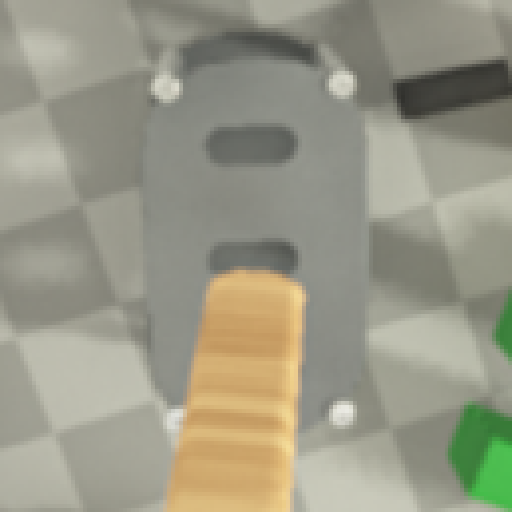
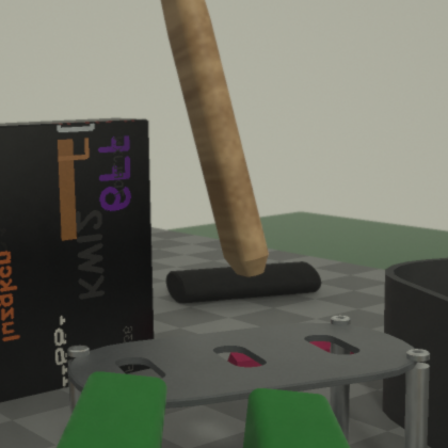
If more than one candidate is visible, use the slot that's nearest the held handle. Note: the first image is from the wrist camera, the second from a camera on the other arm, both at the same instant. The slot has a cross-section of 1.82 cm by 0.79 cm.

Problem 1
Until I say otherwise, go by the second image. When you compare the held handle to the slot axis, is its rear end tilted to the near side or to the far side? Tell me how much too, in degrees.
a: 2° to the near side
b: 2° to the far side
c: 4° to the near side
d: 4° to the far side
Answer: b
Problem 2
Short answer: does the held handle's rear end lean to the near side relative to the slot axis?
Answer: no
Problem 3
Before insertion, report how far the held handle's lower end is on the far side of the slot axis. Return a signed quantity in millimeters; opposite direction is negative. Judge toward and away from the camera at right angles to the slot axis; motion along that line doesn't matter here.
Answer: +1.2
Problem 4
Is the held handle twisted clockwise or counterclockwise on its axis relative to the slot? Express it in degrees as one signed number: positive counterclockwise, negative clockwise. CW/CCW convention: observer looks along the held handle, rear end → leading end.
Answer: -4
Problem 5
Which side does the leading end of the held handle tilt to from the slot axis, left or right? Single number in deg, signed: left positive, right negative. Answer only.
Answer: -13
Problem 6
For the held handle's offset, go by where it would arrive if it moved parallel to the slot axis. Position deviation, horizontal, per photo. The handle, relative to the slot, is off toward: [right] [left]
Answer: Right
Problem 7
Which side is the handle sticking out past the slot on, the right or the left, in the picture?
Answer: right
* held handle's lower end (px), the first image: (257, 281)
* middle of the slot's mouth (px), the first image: (253, 260)
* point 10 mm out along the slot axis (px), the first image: (255, 278)
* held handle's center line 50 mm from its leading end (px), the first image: (231, 474)
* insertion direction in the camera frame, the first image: [-0.03, -0.19, 0.98]
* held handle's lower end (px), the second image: (250, 273)
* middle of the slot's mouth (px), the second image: (239, 355)
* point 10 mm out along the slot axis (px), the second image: (238, 313)
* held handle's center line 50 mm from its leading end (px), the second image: (195, 52)
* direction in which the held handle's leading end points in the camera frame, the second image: [0.25, 0.96, 0.13]
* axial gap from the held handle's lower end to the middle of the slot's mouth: 18.9 mm
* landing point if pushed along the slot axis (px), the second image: (250, 354)
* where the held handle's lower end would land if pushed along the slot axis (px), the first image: (252, 246)
